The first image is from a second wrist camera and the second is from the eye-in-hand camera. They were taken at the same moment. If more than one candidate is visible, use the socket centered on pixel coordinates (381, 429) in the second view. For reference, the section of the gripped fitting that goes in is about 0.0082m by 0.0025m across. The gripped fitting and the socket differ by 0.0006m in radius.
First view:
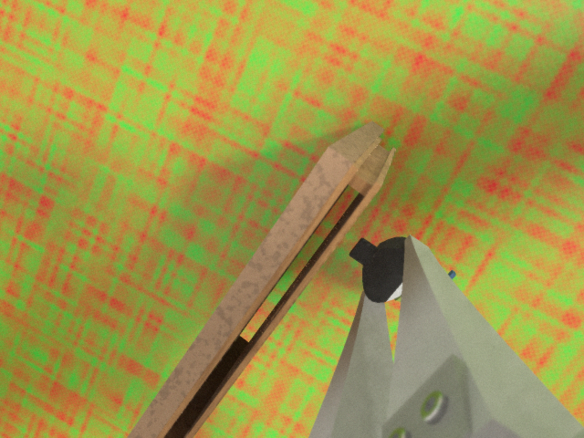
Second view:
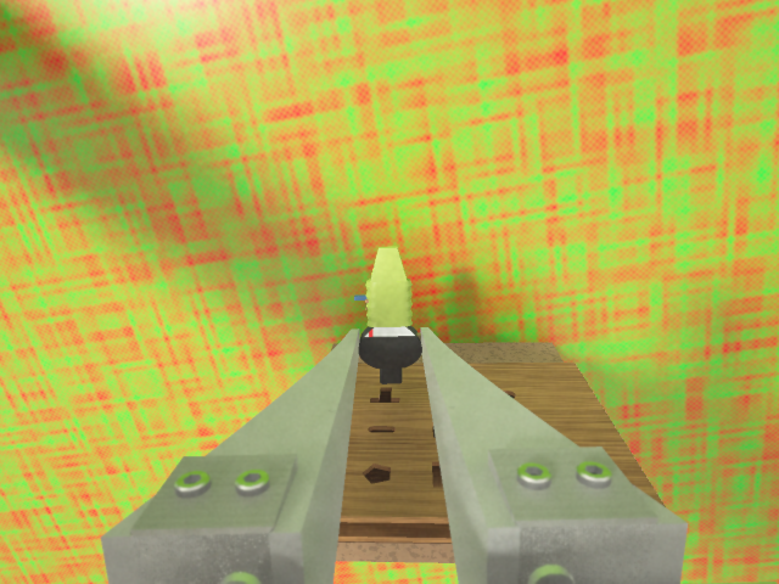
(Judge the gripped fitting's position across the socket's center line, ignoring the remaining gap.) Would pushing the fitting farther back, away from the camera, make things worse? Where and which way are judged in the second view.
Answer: Yes

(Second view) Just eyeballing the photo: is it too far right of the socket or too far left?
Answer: It's too far right.

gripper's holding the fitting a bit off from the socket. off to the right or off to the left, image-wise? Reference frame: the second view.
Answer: to the right

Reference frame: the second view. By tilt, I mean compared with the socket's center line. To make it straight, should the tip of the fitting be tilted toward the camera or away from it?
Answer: The tip should be tilted 7° away from the camera.

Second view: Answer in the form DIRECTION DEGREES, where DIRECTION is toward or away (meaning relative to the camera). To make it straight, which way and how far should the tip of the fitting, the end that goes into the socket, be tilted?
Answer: away 7
